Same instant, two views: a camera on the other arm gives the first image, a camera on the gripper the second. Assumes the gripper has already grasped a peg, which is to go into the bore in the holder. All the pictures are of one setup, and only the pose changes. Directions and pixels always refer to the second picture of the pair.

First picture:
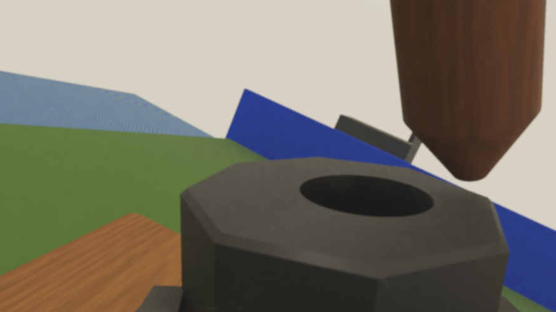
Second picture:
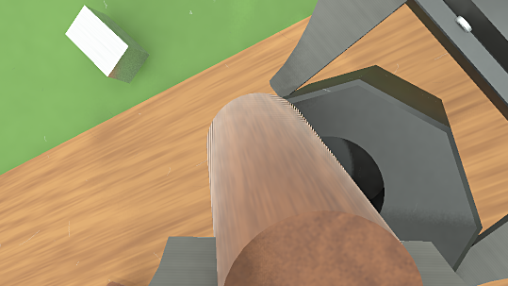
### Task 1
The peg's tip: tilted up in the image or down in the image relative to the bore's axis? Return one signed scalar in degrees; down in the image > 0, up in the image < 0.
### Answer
-4.9
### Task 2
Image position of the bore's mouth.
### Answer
[330, 188]

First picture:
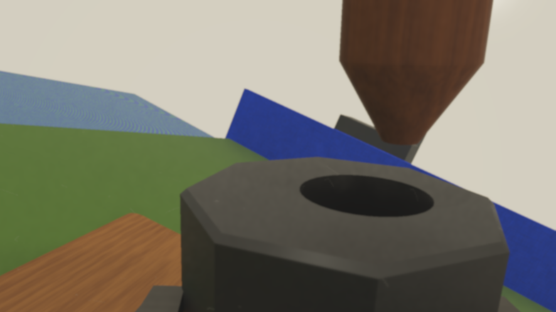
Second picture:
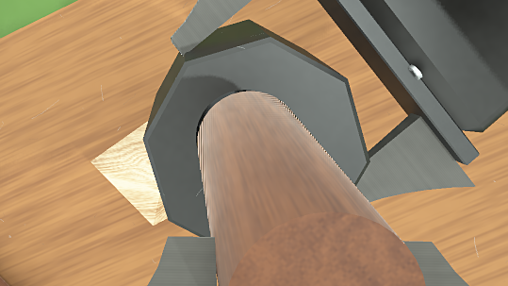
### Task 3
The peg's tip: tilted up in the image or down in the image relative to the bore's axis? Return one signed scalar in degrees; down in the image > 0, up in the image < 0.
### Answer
-0.4
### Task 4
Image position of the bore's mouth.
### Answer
[243, 137]

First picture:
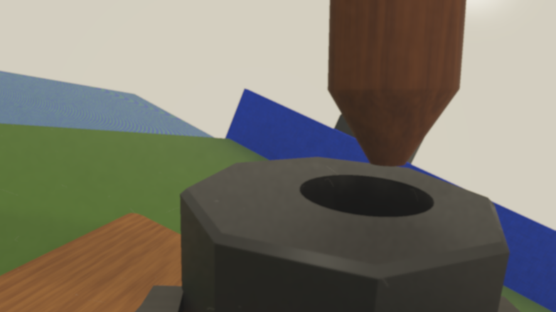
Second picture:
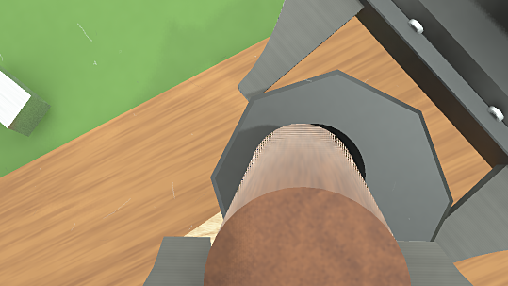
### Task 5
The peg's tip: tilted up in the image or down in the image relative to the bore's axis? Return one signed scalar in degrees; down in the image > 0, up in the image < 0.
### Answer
-5.0
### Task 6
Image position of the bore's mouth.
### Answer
[314, 173]

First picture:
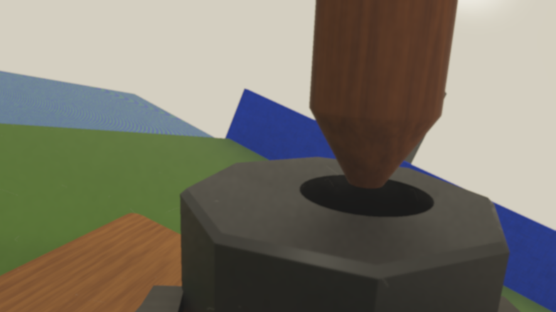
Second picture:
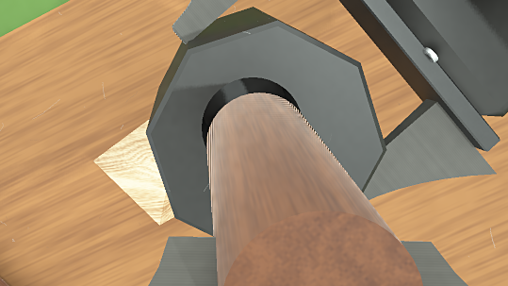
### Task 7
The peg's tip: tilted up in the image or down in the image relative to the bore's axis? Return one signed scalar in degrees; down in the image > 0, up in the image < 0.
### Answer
0.0
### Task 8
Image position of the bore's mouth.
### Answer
[252, 127]

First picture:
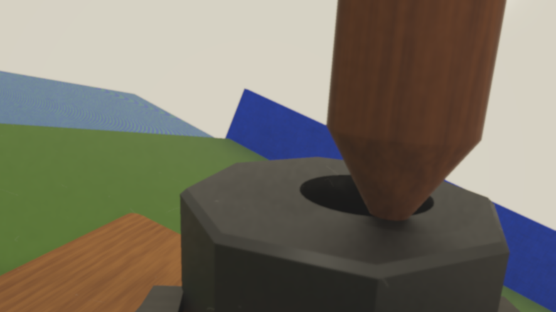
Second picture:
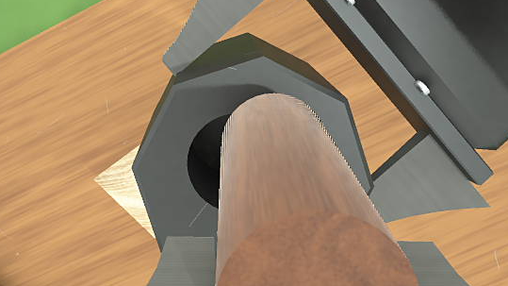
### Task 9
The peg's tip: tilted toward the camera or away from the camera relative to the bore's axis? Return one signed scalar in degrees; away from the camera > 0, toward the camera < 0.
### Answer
0.5
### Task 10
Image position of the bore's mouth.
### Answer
[238, 163]

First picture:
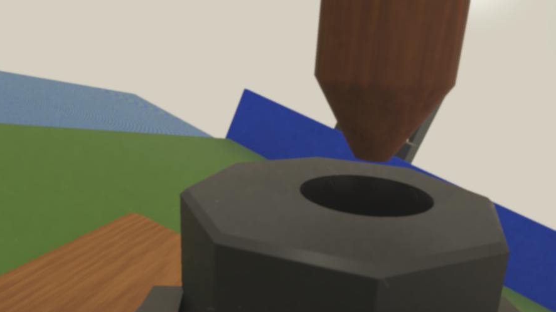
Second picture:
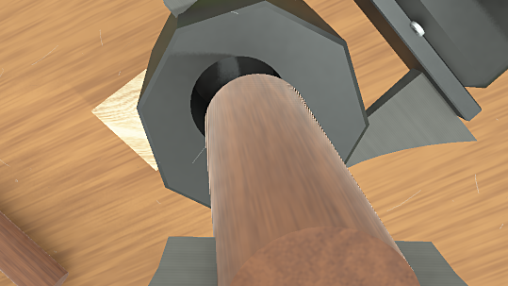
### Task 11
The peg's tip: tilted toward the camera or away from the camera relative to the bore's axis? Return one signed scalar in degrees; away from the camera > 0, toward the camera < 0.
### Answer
1.8
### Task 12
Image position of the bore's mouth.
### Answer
[239, 103]
